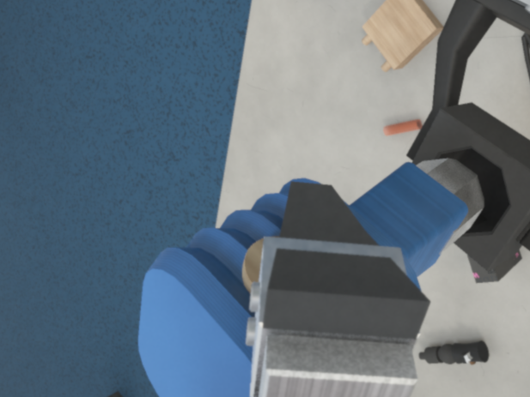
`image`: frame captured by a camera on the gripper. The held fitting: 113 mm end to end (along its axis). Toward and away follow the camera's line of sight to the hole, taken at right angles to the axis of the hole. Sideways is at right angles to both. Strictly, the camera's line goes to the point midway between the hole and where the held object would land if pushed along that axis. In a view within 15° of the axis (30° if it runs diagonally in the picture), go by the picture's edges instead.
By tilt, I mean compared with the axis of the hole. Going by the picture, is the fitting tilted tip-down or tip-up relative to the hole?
tip-up
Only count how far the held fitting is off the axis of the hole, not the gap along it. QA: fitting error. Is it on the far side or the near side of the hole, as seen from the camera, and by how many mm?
Far side, 1.7 mm
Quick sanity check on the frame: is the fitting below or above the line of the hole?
Above
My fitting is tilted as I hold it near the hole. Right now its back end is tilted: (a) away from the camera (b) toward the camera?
a
